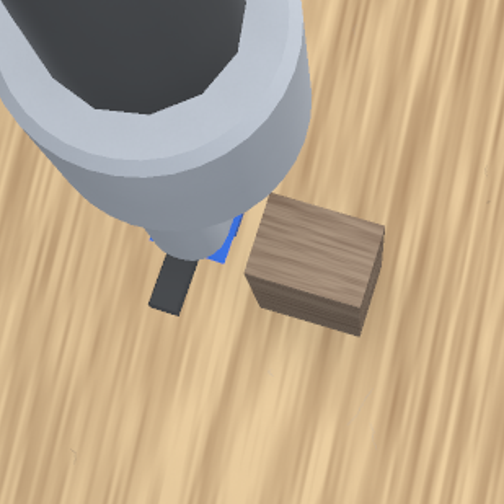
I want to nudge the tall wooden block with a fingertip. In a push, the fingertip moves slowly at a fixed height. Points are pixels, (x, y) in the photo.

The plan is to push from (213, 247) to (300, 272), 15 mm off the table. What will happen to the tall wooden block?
It slides along with almost no turn.

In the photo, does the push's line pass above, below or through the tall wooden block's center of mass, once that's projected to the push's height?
Through it

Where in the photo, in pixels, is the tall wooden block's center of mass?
(318, 269)
